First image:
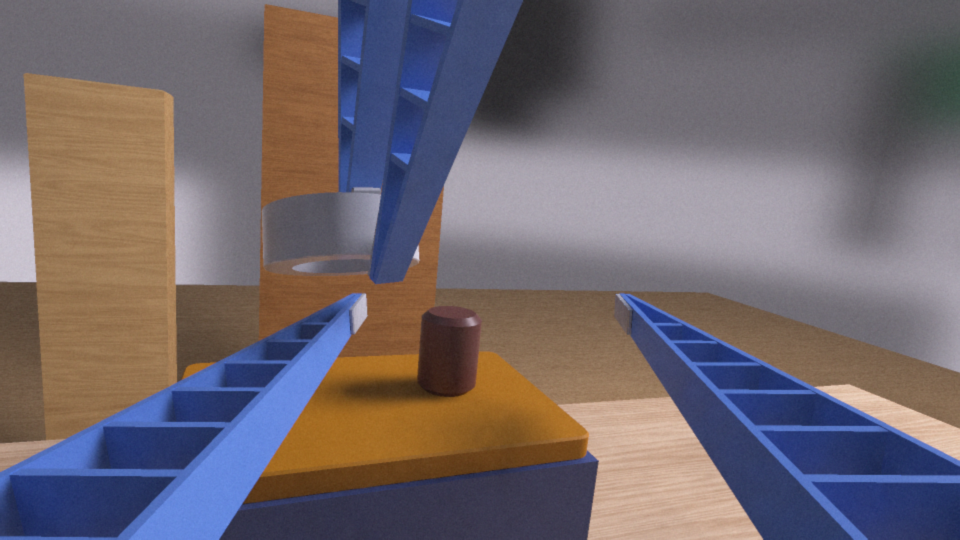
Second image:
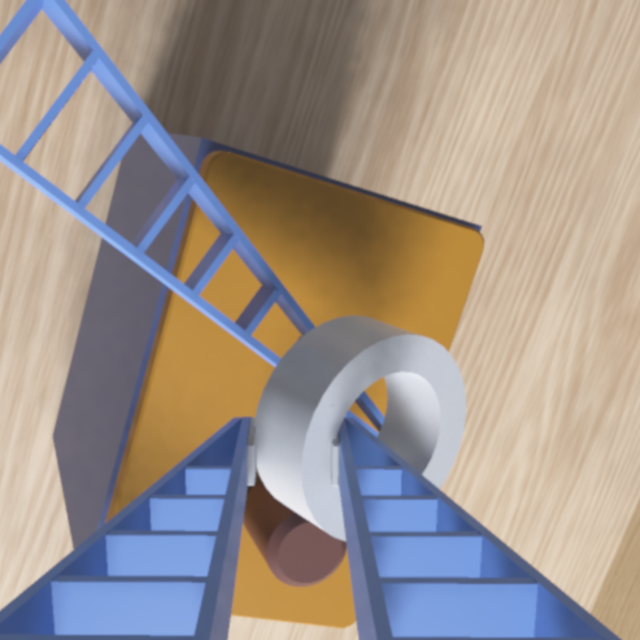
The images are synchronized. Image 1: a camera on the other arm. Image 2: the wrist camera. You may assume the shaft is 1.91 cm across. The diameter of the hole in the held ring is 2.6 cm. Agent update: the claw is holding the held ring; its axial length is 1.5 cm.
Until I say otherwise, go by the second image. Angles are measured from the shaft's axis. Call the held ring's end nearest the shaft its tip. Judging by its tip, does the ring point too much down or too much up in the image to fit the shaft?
up
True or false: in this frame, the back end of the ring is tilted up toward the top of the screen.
False
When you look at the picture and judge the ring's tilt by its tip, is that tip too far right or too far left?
The tip is too far left.
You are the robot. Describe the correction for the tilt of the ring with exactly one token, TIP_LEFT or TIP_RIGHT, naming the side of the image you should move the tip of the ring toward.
TIP_RIGHT
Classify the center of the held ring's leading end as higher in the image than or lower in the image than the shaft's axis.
Higher
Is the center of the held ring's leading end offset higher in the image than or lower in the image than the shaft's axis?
Higher
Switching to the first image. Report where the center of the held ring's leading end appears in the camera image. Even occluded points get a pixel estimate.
(344, 266)
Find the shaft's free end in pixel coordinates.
(452, 311)
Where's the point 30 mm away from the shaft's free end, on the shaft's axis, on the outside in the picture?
(460, 216)
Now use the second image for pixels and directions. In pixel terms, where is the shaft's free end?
(310, 552)
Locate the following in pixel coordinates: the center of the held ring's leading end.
(337, 415)
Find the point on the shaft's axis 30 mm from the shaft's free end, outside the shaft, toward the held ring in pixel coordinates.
(361, 623)
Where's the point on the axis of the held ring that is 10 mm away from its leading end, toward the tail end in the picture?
(371, 432)
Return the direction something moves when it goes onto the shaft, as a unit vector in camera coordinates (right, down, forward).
[-0.29, -0.28, 0.91]
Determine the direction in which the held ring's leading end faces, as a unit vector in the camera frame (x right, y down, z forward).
[-0.58, -0.29, 0.76]
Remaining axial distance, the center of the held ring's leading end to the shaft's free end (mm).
16 mm
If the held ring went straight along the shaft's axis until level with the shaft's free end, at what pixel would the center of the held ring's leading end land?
(310, 391)
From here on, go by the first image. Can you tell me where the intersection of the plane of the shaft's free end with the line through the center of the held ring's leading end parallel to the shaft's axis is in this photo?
(341, 324)
